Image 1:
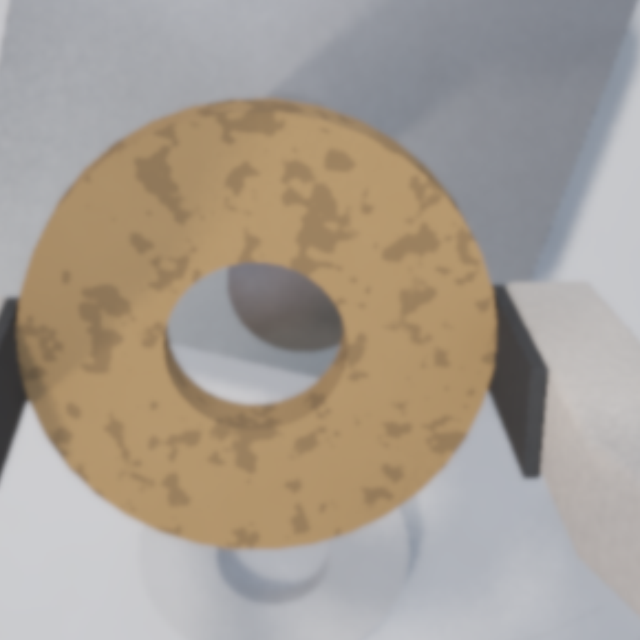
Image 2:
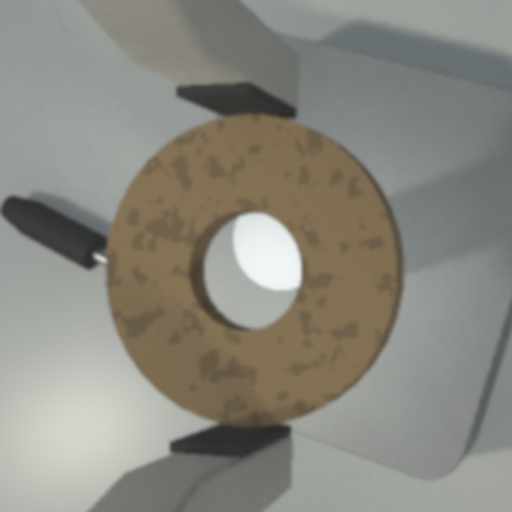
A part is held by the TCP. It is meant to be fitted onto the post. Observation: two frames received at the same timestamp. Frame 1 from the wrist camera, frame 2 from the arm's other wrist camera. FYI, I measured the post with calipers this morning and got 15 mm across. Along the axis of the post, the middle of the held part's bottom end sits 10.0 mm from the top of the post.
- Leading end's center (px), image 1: (255, 325)
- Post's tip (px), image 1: (305, 280)
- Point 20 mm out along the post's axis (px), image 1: (316, 371)
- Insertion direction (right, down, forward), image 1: [0.02, -0.42, 0.91]
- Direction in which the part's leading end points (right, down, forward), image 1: [0.02, -0.42, 0.91]
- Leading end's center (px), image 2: (257, 270)
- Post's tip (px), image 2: (281, 237)
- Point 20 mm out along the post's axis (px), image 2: (227, 230)
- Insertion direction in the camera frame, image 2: [0.29, 0.01, 0.96]
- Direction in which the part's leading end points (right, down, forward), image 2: [0.29, 0.00, 0.96]
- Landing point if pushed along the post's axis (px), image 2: (282, 271)
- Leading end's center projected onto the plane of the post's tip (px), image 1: (254, 283)
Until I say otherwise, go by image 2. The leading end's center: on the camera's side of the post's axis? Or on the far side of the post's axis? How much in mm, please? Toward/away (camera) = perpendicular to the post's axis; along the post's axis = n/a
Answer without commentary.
Camera's side, 0.5 mm
